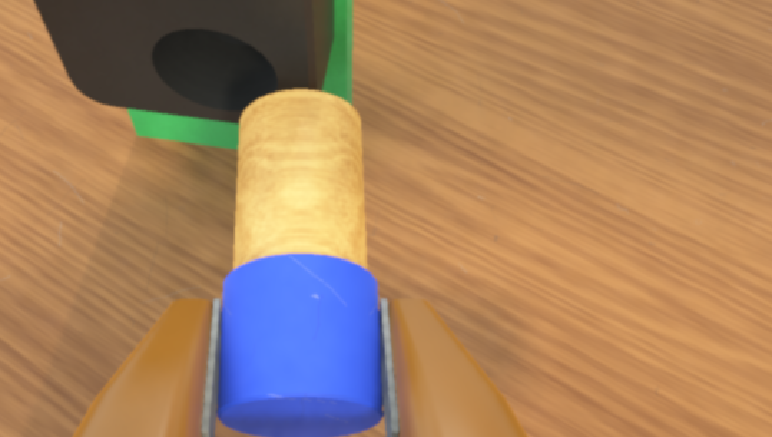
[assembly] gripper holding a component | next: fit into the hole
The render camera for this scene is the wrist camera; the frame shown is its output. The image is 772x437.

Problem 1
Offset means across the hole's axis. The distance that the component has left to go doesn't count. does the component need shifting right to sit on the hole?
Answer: no
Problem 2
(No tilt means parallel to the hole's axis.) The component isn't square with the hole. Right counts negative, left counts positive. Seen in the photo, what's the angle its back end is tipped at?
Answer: -11°
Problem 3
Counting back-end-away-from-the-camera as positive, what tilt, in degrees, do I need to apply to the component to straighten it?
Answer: 3 degrees
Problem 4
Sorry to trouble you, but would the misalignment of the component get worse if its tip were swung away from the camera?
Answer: Yes
